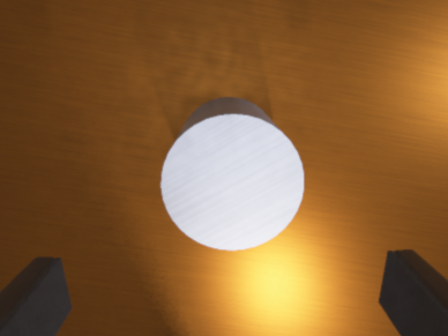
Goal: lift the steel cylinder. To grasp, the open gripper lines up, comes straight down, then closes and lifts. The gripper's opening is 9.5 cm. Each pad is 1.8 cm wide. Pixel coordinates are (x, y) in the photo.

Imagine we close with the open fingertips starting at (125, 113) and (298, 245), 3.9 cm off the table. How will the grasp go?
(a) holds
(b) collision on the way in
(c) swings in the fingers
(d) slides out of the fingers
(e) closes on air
a
